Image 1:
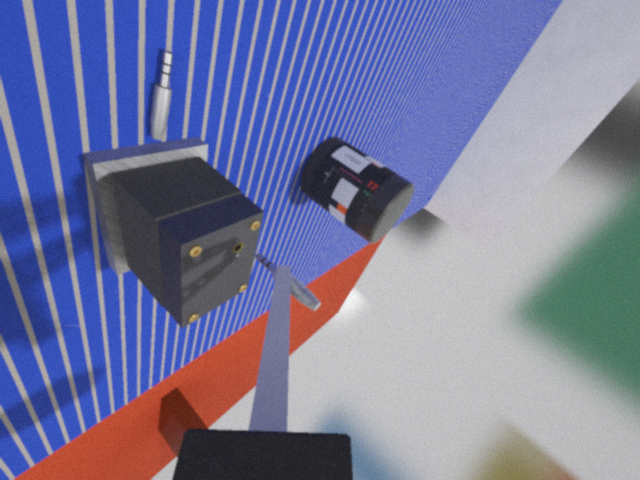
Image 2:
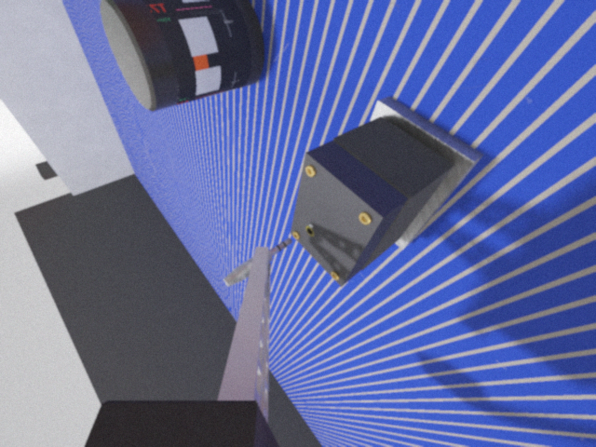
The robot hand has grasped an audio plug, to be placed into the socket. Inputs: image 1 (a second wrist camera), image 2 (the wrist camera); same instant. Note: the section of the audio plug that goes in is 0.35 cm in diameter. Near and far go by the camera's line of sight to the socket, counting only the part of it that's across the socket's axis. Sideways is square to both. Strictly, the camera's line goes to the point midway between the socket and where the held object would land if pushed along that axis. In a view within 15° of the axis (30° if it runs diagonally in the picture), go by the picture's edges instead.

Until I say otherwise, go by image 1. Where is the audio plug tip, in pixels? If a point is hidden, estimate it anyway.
[257, 255]
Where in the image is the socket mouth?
[238, 247]
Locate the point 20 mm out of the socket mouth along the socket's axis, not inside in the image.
[266, 274]
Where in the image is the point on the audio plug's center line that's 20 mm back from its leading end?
[287, 281]
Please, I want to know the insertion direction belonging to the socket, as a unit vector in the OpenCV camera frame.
[-0.73, -0.59, 0.34]
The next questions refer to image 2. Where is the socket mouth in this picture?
[309, 231]
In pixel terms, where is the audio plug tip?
[290, 240]
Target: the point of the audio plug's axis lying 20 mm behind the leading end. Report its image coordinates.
[258, 261]
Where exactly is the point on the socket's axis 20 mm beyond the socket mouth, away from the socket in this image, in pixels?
[279, 251]
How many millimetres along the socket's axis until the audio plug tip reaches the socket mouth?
10.1 mm
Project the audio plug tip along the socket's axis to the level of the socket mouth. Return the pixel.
[305, 230]
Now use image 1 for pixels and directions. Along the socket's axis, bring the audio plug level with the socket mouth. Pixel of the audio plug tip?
[243, 242]
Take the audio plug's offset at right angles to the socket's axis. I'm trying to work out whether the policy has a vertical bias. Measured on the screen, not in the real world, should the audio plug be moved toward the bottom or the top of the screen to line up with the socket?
Bottom
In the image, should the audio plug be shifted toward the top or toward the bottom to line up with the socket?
Toward the bottom
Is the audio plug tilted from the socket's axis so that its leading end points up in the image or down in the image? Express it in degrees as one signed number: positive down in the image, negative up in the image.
1.3
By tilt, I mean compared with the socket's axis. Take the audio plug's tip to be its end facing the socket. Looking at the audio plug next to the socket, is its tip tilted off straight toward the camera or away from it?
Its tip is tilted off away from the camera.
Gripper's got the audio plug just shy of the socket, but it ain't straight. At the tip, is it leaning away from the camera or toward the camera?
Away
